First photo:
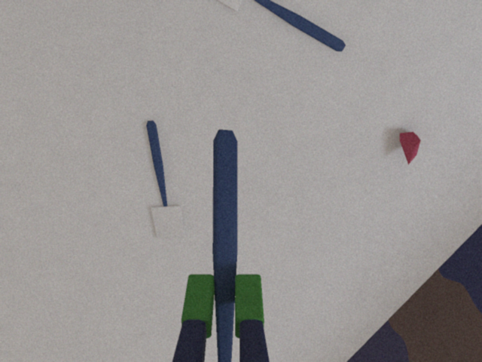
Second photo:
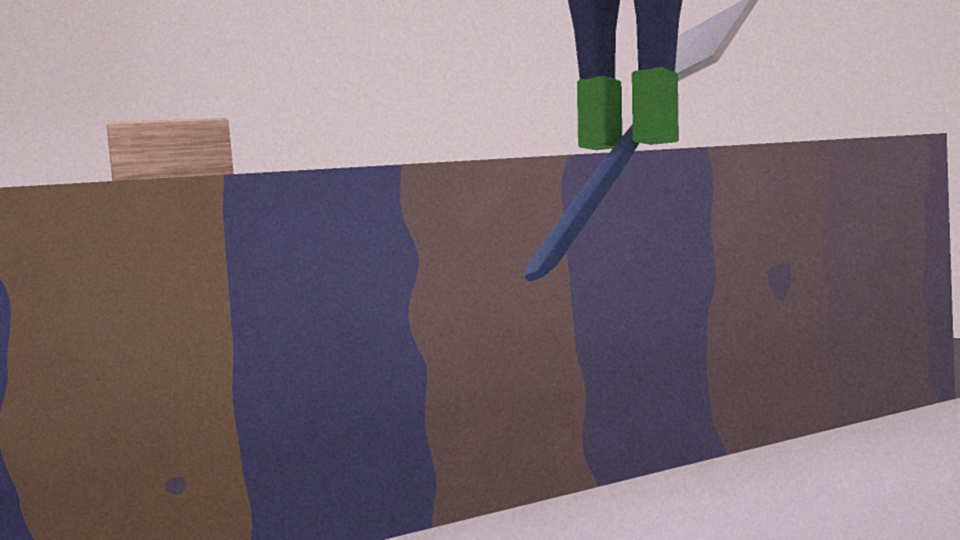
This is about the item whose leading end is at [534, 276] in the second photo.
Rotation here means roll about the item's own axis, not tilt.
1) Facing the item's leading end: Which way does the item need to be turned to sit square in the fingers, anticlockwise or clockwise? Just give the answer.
clockwise
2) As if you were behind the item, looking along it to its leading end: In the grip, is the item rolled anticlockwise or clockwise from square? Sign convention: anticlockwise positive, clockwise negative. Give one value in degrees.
-18
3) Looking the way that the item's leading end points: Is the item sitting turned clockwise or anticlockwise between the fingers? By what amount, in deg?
18° clockwise
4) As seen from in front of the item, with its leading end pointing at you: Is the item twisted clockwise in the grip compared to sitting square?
no
